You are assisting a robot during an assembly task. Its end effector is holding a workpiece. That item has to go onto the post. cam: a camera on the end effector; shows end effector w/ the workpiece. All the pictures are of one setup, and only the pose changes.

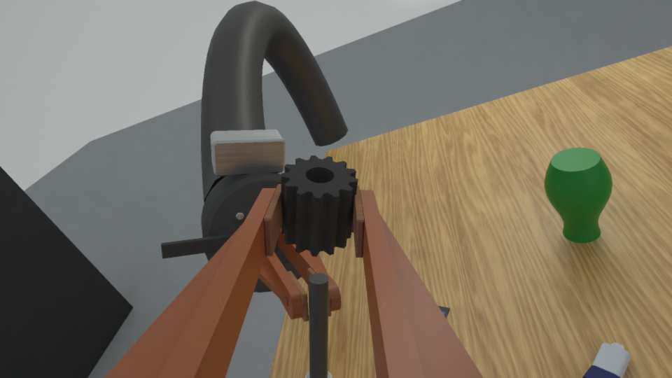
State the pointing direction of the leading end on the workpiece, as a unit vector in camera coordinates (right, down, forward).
[-0.07, 0.81, 0.58]

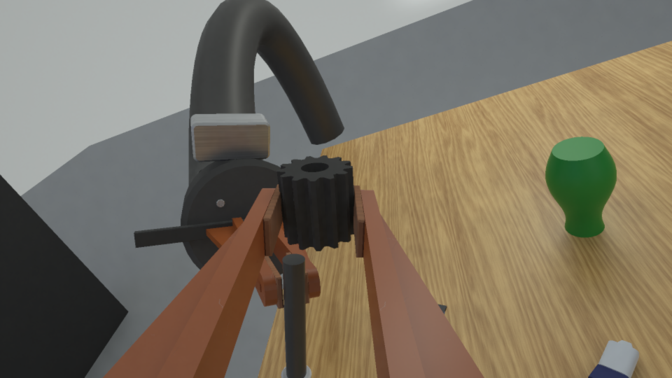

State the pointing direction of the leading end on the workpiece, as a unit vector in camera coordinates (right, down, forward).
[0.06, 0.92, 0.38]
